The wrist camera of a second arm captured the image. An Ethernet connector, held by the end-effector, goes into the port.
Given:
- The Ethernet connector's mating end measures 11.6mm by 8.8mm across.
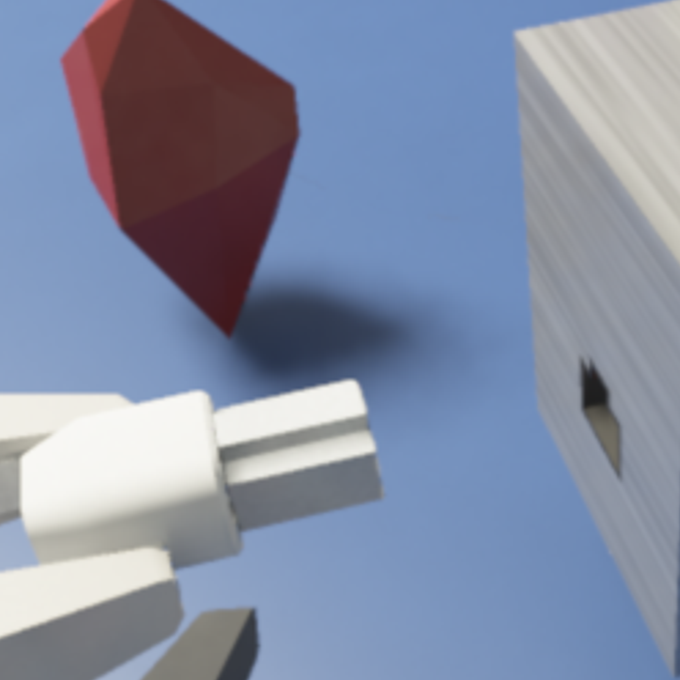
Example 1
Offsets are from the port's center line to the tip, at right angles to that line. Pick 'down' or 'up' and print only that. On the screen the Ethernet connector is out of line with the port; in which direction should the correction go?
down
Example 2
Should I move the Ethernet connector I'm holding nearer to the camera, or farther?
I should move it farther.
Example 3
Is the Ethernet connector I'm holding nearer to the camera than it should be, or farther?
It's nearer than it should be.
